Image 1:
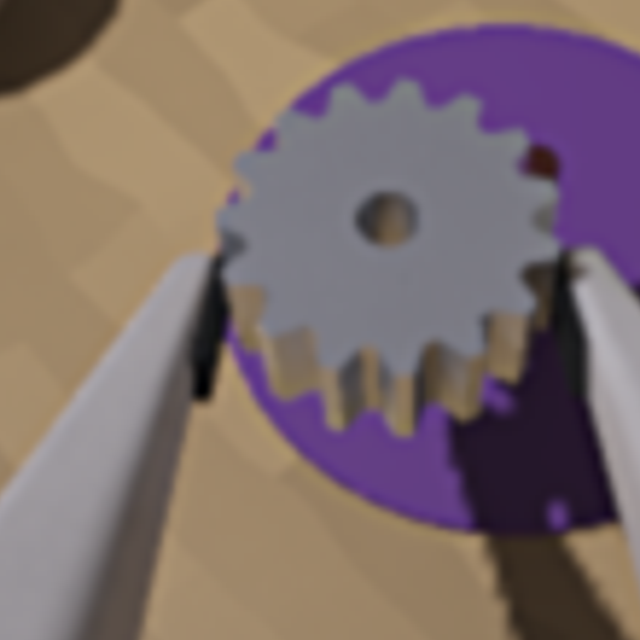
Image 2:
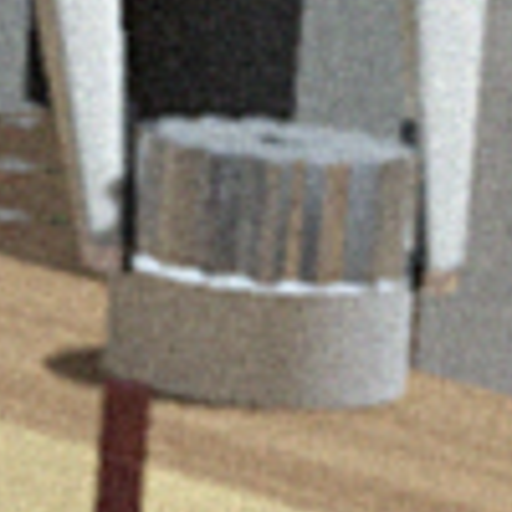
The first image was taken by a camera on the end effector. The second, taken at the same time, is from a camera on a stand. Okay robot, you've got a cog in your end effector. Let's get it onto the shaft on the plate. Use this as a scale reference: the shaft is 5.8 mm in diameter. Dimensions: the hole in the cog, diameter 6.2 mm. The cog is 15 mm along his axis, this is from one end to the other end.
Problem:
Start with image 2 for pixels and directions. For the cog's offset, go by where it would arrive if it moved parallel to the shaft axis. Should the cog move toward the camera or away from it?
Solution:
toward

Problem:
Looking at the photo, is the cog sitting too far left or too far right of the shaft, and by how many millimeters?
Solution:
Too far right, 15 mm

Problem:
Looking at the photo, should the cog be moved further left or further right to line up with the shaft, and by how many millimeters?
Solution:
Further left, 15 mm
